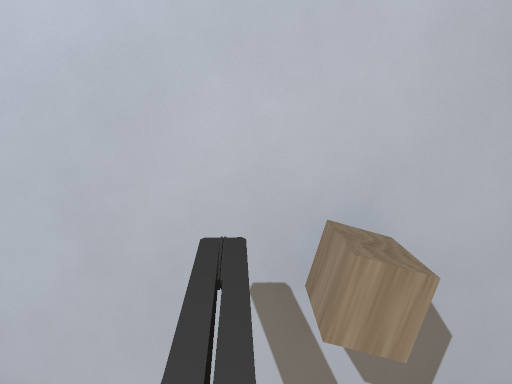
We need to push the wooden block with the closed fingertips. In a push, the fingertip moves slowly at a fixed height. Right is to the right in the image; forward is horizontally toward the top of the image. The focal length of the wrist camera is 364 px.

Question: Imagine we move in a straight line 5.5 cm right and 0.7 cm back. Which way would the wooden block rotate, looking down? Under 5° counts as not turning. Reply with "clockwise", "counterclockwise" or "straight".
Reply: clockwise
